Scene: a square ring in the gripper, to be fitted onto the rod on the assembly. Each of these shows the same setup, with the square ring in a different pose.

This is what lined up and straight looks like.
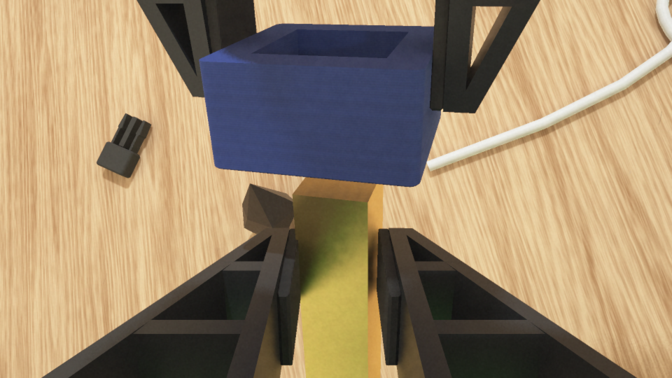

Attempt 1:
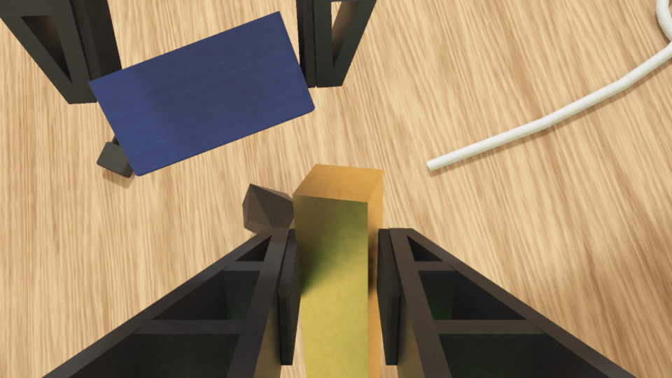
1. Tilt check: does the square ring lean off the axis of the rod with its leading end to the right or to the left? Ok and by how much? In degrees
Right, 17 degrees

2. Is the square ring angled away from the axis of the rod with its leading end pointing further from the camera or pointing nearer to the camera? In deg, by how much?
Nearer, 9 degrees

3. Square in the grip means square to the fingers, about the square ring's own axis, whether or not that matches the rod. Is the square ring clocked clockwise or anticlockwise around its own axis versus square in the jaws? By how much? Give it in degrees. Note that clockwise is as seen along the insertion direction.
Clockwise, 1 degree

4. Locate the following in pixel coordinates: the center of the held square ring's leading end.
(232, 126)

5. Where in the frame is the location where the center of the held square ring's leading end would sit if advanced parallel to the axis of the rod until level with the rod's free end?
(236, 159)

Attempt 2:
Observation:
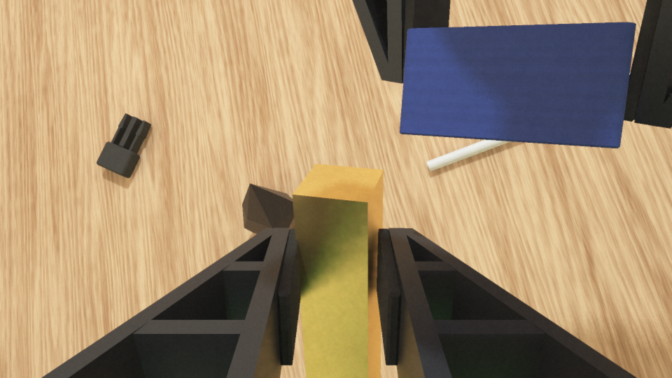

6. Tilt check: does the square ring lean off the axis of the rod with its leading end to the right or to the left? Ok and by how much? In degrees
Left, 2 degrees

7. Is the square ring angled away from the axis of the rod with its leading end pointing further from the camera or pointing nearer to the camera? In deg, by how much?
Nearer, 20 degrees

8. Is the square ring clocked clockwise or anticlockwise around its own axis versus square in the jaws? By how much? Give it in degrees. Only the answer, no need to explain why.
Anticlockwise, 9 degrees

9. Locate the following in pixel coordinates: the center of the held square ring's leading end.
(514, 141)

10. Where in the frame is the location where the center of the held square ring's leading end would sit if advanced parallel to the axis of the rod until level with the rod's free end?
(510, 175)

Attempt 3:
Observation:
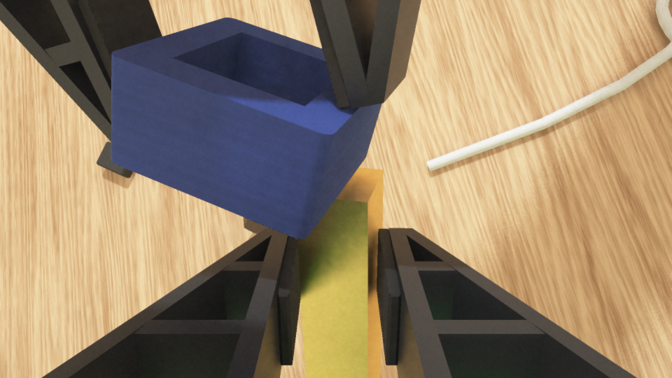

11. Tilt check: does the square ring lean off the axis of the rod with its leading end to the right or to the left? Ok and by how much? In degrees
Left, 14 degrees

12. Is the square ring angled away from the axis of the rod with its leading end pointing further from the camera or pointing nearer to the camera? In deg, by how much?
Further, 6 degrees

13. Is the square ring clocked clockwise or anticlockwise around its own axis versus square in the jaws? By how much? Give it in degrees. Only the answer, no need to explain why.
0 degrees

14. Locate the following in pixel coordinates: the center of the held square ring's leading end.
(253, 158)

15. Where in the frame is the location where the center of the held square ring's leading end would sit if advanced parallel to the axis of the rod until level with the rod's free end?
(257, 193)

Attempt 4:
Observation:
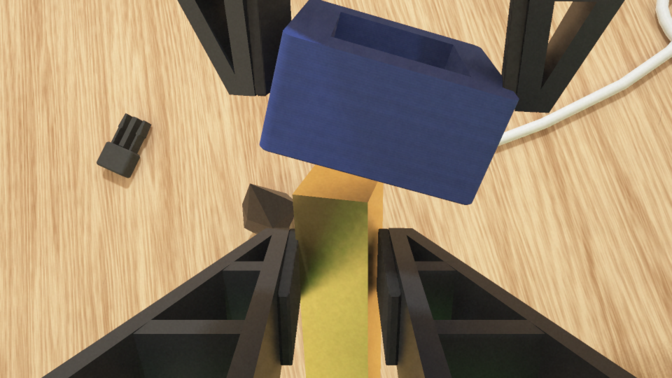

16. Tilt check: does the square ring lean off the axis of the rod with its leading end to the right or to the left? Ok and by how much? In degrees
Left, 16 degrees

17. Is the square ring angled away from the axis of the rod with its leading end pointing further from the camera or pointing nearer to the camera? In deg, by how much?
Further, 2 degrees

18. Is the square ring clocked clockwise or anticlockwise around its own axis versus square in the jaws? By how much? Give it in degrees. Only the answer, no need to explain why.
Anticlockwise, 12 degrees

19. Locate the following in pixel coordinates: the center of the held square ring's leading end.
(368, 136)

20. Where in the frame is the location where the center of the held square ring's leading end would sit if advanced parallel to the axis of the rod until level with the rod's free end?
(368, 184)
